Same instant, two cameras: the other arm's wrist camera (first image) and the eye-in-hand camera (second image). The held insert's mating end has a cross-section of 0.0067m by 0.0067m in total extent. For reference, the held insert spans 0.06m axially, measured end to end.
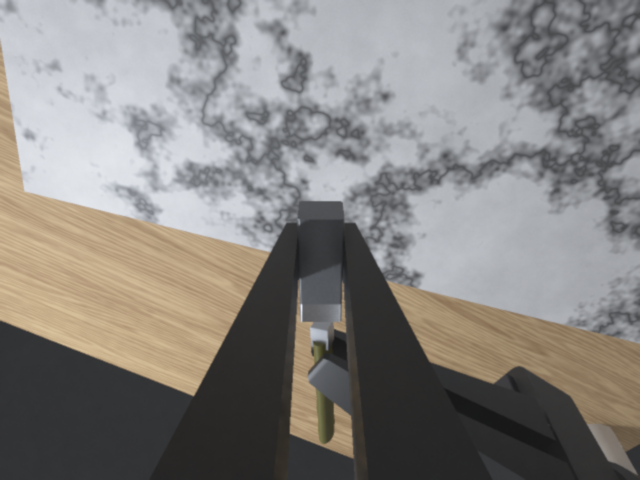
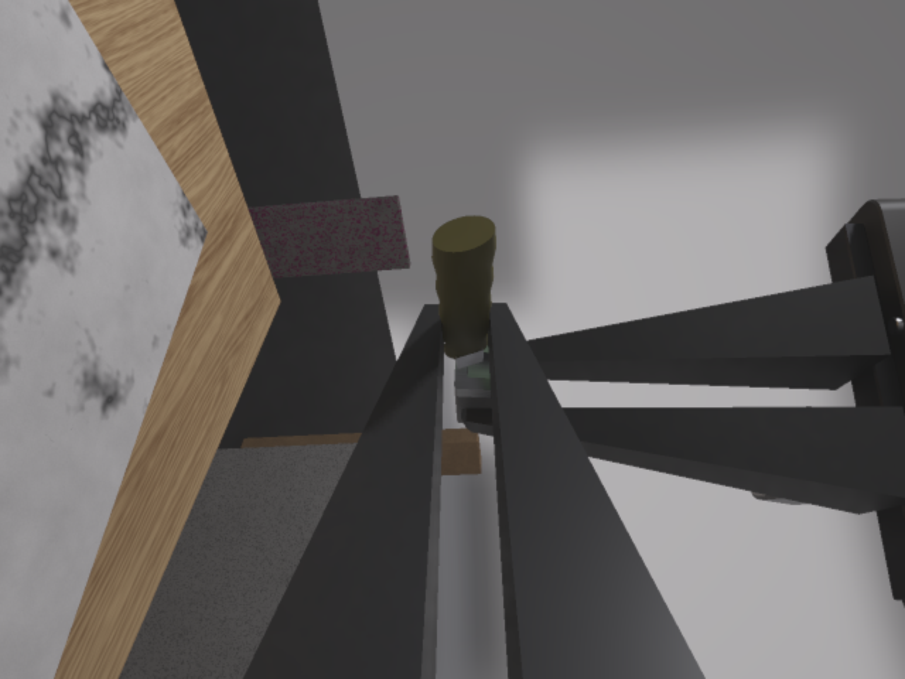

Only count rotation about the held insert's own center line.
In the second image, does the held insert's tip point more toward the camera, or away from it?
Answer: Away
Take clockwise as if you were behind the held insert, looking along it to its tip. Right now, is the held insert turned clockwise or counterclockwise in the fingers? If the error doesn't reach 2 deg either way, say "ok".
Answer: Counterclockwise
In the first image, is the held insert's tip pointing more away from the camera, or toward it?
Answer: Toward
